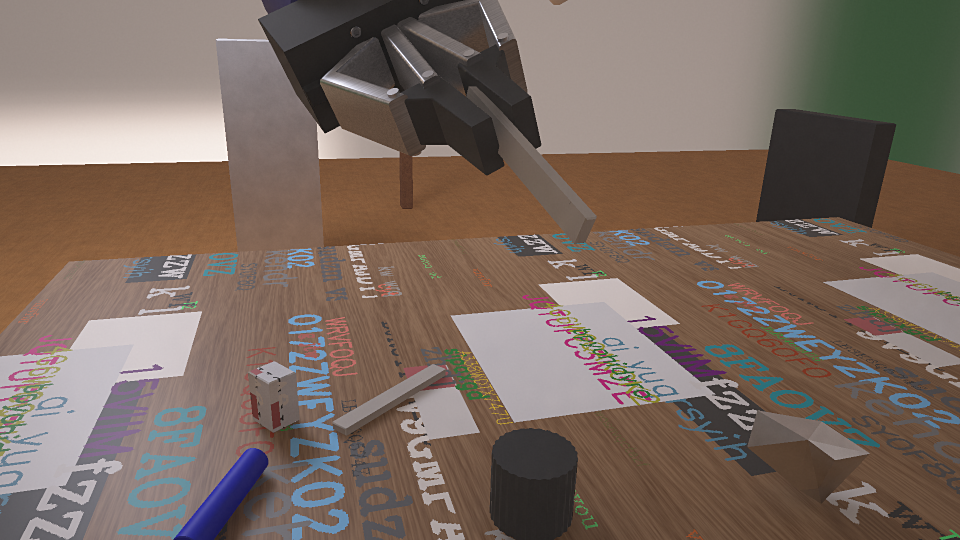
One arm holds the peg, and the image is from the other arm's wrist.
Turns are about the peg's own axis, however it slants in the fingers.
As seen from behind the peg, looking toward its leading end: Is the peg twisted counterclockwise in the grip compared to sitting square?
Yes

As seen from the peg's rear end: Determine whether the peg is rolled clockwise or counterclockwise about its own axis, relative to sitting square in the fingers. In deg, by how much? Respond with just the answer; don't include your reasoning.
Counterclockwise, 28°

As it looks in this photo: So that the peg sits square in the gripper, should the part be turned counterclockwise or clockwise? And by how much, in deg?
Counterclockwise, 28°
